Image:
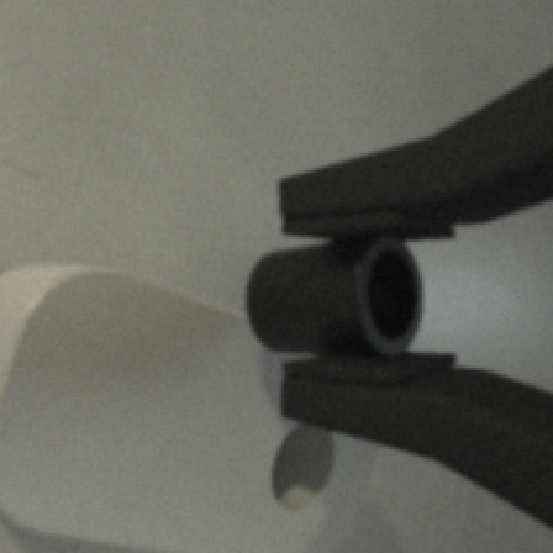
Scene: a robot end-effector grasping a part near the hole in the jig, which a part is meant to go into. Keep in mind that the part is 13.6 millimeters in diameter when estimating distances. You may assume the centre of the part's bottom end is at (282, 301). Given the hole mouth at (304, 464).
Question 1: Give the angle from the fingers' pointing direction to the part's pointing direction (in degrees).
18
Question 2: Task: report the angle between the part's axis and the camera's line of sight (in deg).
41
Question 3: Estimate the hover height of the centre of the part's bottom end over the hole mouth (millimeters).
5
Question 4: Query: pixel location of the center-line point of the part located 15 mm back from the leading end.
(360, 297)
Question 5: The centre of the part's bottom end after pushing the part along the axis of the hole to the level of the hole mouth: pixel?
(258, 299)
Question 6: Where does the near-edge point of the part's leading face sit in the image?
(246, 289)
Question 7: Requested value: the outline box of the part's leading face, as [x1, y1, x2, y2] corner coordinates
[245, 250, 315, 352]
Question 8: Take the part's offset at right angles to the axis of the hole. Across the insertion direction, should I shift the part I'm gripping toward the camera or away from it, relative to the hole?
I should shift it away from the camera.
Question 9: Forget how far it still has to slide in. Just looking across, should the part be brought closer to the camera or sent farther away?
farther away
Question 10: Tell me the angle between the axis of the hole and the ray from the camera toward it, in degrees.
47
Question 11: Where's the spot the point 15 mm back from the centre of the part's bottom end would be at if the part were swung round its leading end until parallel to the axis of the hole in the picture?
(360, 308)
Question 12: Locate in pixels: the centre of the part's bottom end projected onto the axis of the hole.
(326, 474)
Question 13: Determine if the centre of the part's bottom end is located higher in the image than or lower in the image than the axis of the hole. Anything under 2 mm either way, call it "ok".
higher
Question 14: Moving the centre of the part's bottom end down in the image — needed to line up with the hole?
yes
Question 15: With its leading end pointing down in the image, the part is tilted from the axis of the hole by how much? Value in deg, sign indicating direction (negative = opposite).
5
